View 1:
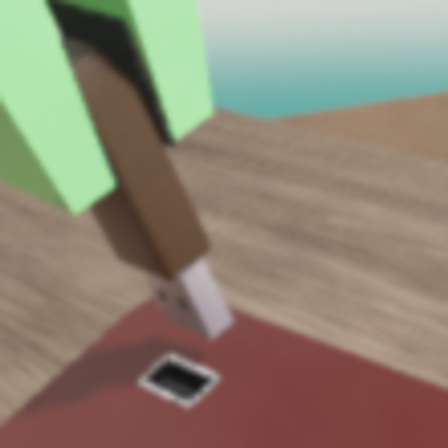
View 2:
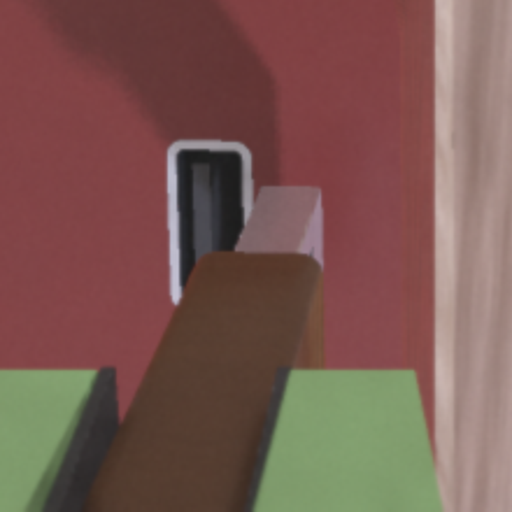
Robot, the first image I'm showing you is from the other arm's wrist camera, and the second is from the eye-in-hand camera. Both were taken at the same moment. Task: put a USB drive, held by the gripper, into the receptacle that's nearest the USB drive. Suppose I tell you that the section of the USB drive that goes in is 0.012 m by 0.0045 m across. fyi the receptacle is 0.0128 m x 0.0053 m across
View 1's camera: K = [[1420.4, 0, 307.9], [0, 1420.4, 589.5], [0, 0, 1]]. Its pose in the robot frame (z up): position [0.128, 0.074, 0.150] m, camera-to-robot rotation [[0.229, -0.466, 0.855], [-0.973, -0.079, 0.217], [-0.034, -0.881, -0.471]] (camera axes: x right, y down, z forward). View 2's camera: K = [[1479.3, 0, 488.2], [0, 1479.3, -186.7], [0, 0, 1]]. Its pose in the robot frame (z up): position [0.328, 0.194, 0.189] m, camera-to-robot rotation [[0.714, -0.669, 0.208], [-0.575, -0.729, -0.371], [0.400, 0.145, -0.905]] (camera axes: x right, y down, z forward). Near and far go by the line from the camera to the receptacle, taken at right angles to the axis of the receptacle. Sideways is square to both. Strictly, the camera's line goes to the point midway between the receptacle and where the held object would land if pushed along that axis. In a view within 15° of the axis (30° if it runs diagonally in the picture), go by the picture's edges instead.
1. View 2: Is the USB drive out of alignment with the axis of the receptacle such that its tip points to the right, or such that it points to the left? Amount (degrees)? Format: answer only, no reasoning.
3 degrees left
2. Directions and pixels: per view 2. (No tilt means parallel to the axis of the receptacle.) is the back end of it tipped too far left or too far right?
right
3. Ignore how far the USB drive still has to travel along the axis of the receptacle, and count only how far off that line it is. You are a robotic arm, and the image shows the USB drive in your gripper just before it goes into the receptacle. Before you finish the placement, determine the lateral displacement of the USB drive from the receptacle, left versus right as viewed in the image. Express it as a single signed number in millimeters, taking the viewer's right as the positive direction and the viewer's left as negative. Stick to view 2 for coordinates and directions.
+7 mm
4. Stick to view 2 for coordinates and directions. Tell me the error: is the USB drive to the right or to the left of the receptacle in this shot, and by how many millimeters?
To the right, 7 millimeters
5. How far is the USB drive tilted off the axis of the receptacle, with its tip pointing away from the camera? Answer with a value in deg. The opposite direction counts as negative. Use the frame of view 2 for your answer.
-1
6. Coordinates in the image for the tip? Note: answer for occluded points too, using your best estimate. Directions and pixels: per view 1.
(199, 320)
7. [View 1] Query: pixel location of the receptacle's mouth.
(178, 379)
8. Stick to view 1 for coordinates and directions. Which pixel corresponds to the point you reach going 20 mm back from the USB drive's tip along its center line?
(140, 206)
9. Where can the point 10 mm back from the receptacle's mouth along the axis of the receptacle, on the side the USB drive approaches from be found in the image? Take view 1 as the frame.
(146, 327)
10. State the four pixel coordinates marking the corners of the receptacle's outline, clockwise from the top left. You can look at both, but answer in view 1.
(142, 380), (167, 357), (216, 379), (190, 403)
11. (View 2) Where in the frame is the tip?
(293, 259)
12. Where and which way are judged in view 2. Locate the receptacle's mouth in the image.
(211, 227)
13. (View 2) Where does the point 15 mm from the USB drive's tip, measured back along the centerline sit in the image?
(254, 374)
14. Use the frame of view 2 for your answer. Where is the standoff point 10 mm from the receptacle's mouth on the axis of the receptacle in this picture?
(175, 287)
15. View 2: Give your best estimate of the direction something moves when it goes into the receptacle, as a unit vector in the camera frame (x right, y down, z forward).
[0.07, -0.16, 0.99]
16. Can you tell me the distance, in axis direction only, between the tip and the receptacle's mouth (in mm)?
5
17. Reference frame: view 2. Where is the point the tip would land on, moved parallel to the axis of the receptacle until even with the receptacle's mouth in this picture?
(306, 230)
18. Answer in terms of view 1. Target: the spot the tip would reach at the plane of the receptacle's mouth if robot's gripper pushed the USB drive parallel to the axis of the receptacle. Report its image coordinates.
(215, 346)
